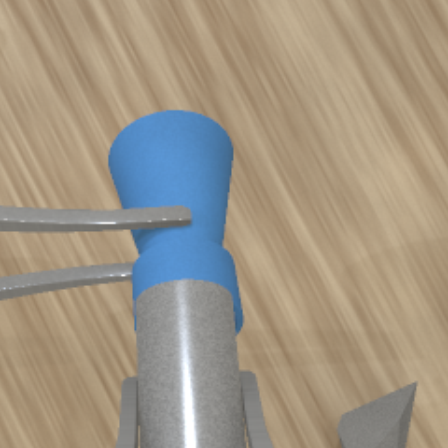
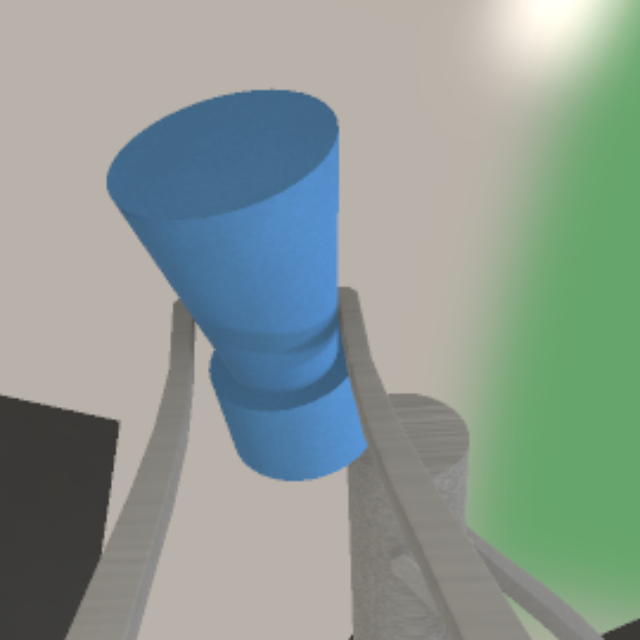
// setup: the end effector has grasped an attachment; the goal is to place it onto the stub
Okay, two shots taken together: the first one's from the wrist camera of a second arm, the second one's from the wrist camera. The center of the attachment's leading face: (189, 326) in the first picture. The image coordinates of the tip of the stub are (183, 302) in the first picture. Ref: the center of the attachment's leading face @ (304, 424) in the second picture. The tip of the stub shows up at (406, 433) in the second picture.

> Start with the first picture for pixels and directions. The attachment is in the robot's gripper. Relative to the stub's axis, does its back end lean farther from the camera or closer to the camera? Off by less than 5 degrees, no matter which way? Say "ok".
farther
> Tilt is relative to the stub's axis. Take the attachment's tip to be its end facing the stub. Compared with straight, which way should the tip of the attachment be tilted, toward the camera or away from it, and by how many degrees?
Away from the camera, 10.2°
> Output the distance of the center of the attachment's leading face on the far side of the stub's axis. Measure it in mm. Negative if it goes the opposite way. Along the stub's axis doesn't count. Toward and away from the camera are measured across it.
16.6
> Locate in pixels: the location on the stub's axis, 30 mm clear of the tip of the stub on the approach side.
(176, 181)
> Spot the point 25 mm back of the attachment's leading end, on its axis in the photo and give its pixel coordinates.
(179, 242)
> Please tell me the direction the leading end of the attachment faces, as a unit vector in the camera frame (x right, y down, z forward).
[0.04, 0.78, -0.62]
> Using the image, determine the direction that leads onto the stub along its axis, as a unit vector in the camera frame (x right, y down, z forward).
[0.02, 0.88, -0.48]
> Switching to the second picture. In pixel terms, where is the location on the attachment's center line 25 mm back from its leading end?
(269, 309)
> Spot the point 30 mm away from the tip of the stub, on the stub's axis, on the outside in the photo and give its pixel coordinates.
(407, 283)
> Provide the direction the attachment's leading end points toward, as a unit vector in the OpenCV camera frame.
[0.29, 0.82, 0.49]
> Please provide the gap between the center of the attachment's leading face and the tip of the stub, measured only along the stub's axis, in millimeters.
2.3
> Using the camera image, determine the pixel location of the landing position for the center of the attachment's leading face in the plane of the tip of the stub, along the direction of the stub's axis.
(305, 434)
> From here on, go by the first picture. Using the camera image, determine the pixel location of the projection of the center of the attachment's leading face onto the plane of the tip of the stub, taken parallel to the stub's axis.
(189, 335)
